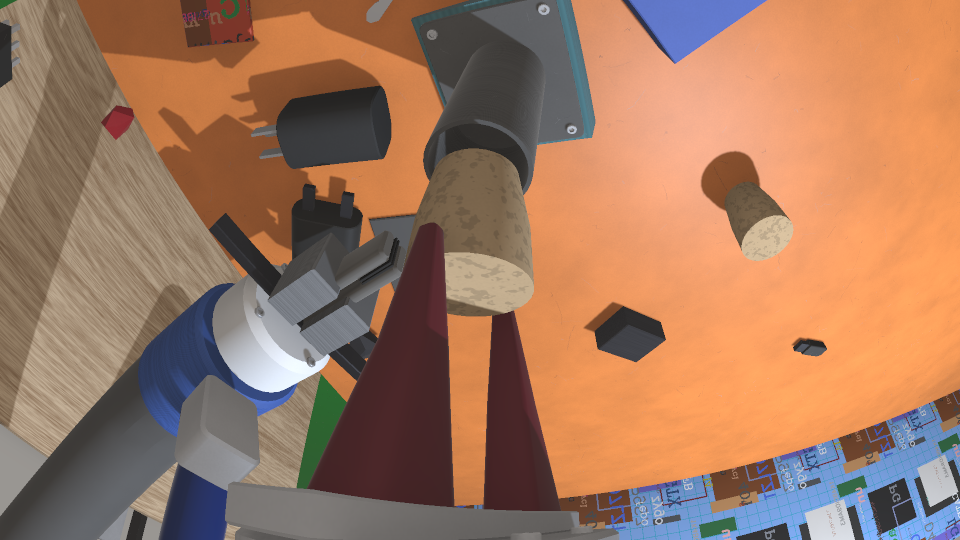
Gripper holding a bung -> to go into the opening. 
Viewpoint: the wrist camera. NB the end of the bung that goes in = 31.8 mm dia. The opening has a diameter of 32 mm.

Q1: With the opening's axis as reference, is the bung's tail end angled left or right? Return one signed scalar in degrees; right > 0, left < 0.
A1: 8.6
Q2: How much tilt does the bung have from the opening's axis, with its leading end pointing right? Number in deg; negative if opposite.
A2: -8.6
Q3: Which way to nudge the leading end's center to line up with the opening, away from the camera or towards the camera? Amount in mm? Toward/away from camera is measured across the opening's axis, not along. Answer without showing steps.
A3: away, 1.8 mm
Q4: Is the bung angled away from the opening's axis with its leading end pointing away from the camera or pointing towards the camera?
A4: towards
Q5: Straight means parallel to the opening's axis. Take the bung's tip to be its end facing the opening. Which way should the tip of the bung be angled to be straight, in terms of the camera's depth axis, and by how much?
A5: Away from the camera, 9.9°
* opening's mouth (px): [477, 168]
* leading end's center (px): [476, 178]
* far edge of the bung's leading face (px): [467, 204]
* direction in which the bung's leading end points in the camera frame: [0.05, -0.86, 0.51]
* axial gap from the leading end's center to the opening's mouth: 7.8 mm
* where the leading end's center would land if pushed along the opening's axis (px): [480, 164]
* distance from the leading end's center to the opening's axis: 1.9 mm
